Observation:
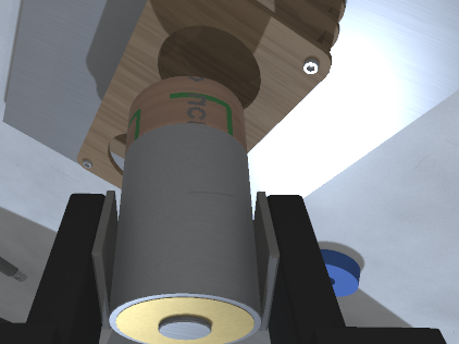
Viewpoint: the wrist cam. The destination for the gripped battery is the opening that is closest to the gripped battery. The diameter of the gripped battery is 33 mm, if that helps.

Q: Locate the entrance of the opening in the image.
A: [207, 74]

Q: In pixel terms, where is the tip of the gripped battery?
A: [186, 120]

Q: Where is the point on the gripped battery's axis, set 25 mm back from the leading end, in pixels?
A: [185, 190]

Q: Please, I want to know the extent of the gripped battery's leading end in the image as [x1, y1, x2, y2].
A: [128, 75, 243, 157]

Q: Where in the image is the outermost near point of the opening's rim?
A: [227, 32]

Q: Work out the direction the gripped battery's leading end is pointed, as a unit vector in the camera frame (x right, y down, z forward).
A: [0.02, -0.83, 0.56]

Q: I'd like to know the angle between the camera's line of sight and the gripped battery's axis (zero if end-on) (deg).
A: 45

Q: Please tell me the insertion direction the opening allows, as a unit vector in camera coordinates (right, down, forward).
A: [0.33, -0.78, 0.54]

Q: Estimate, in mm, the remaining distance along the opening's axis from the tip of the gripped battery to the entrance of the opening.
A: 21 mm

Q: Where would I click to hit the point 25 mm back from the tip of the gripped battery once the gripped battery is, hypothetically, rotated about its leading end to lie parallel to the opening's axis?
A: [156, 185]

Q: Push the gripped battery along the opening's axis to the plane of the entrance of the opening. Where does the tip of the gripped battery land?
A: [207, 74]

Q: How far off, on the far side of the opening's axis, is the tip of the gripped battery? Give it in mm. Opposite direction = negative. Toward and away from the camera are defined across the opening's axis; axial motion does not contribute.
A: 0
